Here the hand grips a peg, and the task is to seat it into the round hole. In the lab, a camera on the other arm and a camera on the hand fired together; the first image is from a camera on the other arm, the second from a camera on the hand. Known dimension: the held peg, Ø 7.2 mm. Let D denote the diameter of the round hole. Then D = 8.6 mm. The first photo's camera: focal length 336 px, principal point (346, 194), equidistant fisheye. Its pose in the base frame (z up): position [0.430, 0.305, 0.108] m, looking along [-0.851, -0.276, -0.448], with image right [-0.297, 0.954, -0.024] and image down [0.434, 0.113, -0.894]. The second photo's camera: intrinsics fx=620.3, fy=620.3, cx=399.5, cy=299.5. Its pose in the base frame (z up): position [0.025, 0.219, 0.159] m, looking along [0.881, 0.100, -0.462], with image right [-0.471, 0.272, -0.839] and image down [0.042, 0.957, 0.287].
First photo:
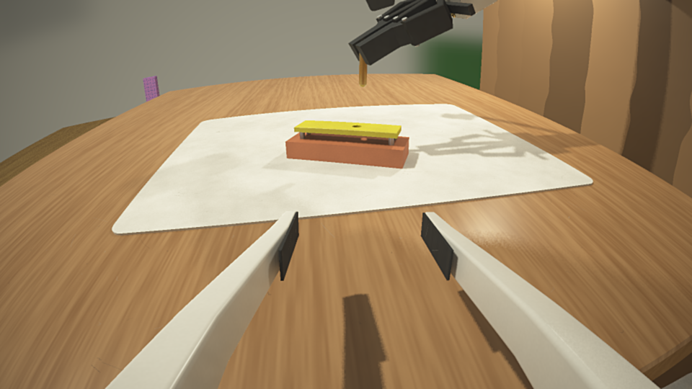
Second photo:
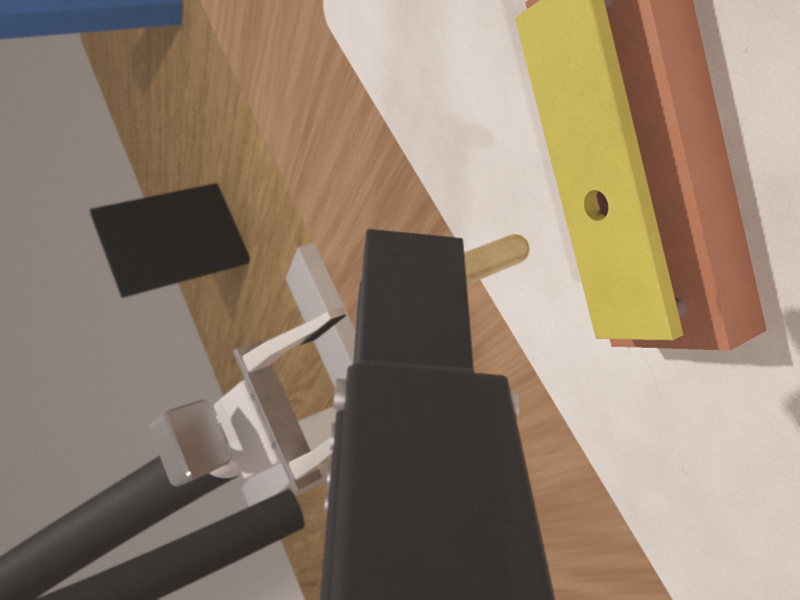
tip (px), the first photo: (362, 87)
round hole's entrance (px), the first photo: (356, 126)
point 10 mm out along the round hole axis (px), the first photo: (356, 115)
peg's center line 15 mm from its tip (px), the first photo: (363, 70)
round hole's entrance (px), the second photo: (595, 205)
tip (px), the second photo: (525, 244)
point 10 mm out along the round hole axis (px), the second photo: (569, 213)
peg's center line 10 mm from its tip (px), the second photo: (491, 258)
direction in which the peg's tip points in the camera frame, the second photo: [0.86, -0.34, 0.39]
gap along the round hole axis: 34.6 mm
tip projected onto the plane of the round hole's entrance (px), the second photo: (625, 211)
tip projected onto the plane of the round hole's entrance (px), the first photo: (363, 124)
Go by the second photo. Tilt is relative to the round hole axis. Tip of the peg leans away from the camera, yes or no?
No
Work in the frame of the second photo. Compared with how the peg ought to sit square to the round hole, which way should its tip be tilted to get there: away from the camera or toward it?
Away from the camera
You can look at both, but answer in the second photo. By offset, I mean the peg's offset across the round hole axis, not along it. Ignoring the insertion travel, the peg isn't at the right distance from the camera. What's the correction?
Move it farther from the camera.
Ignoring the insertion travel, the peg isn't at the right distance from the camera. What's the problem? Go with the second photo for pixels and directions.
It's too close to the camera.
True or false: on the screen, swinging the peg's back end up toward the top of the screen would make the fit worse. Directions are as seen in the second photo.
False
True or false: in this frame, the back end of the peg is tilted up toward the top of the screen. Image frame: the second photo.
False
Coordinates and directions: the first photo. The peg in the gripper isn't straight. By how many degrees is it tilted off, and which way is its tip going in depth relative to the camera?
5°, tip away from the camera
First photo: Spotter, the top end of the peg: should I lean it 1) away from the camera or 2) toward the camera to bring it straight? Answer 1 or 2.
1
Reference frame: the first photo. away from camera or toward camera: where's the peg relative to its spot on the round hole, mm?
away from camera, 7.9 mm
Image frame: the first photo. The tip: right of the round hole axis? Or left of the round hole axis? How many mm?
5.6 mm right
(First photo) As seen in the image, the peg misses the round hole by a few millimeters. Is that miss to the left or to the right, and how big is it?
To the right, 5.6 mm
